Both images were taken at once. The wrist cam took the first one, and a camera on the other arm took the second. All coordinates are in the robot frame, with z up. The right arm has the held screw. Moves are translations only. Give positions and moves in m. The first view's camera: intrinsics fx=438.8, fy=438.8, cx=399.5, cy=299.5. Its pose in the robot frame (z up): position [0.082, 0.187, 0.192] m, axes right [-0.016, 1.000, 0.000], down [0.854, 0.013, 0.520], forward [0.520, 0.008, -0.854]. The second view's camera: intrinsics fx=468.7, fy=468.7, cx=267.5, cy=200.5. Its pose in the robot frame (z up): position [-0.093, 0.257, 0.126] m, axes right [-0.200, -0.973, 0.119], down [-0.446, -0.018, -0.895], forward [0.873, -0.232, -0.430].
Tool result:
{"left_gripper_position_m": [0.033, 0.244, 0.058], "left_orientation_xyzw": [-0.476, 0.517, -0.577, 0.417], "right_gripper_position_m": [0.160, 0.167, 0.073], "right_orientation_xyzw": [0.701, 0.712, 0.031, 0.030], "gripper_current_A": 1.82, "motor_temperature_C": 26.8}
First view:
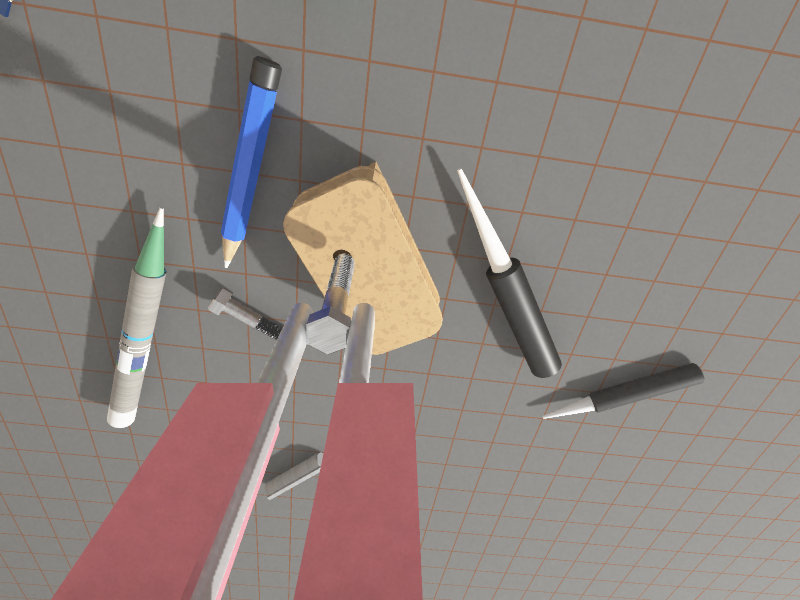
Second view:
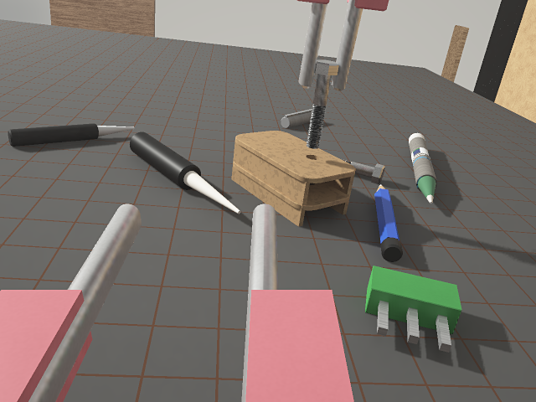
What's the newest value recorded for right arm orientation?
[0.701, 0.712, 0.031, 0.030]
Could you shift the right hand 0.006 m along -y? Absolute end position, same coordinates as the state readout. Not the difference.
[0.160, 0.161, 0.073]
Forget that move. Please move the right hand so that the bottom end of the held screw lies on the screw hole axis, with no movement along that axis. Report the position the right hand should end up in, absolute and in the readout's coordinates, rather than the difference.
[0.162, 0.165, 0.073]
